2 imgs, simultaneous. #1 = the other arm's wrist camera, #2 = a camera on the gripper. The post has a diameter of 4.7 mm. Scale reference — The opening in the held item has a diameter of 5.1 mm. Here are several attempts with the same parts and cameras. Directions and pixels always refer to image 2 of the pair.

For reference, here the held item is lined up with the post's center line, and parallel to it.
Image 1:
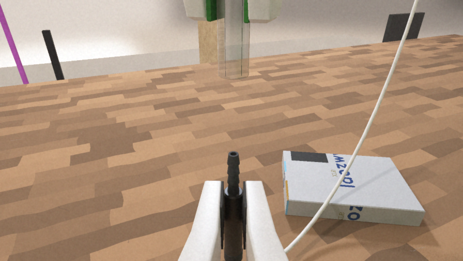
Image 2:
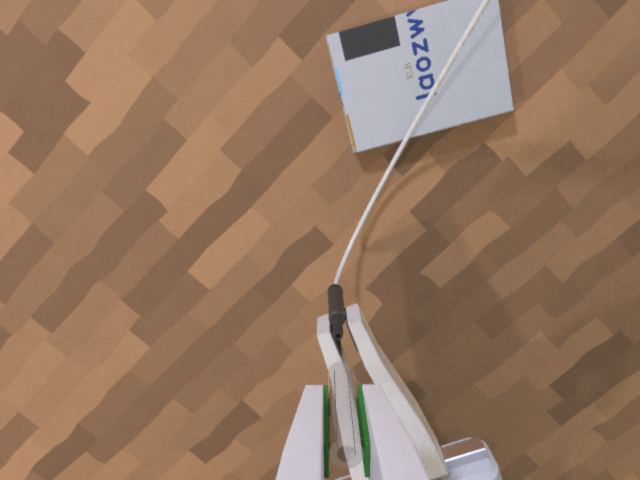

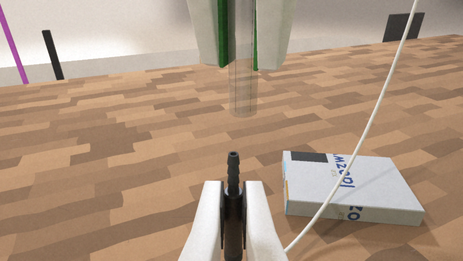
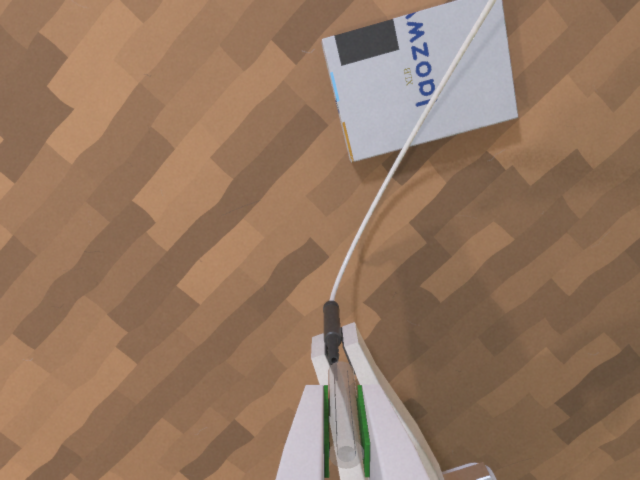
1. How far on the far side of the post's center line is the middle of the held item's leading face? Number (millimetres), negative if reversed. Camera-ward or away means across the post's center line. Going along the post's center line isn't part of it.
-3
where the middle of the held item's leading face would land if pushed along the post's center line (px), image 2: (339, 352)
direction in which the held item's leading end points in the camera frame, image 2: [0.01, -0.24, 0.97]

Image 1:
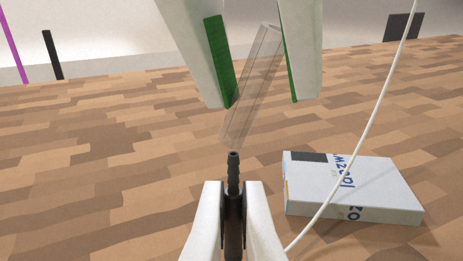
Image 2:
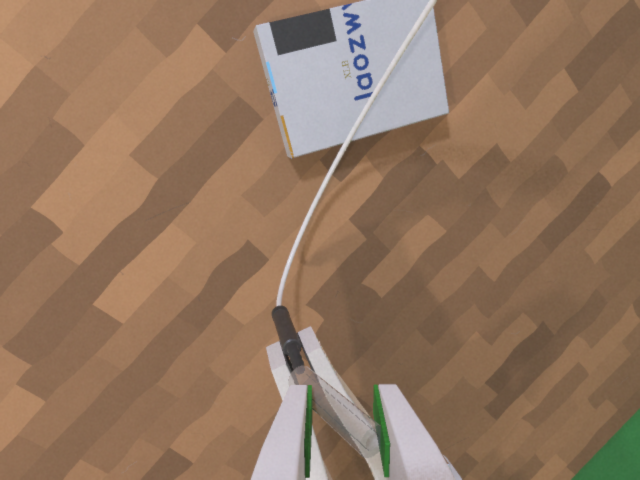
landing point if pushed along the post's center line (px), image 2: (297, 370)
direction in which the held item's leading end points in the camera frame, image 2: [-0.54, -0.18, 0.82]

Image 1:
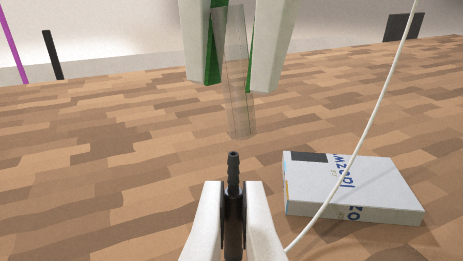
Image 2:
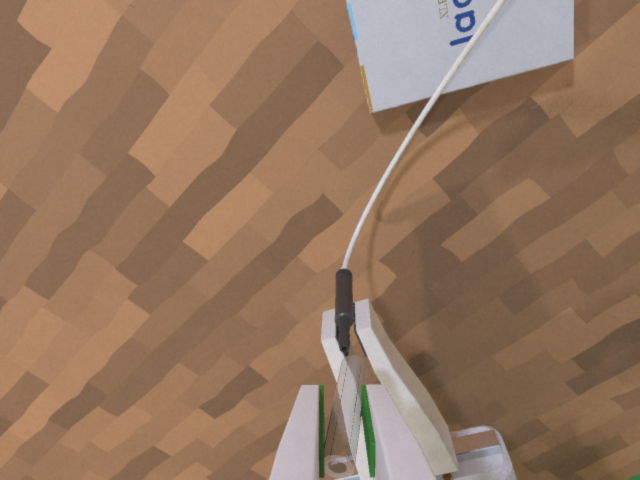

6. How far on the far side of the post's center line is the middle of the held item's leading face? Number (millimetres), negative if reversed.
0
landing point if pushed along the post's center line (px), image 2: (353, 349)
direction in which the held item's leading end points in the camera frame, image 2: [0.19, -0.44, 0.88]
